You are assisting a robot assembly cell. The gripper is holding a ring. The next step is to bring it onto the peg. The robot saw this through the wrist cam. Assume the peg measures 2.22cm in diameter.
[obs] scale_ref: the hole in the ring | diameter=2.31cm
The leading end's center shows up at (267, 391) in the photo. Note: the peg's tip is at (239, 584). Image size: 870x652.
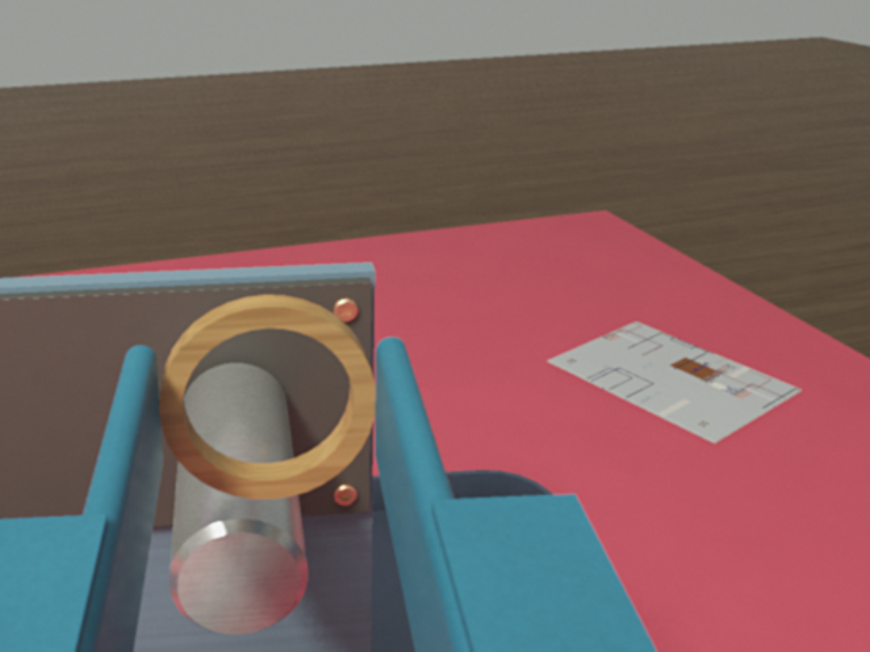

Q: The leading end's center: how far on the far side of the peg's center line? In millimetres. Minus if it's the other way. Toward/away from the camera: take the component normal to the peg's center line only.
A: -38.9

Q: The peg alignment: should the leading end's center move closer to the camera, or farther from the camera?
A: farther

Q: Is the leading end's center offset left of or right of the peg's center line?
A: right
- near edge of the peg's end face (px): (236, 532)
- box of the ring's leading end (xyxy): [161, 294, 370, 481]
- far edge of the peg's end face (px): (241, 634)
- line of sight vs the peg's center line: 40 degrees
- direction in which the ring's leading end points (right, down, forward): [-0.10, -0.28, 0.95]
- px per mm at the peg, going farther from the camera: 5.3
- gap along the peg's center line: 8.5 mm
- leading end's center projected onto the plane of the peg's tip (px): (264, 361)
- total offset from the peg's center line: 39.3 mm
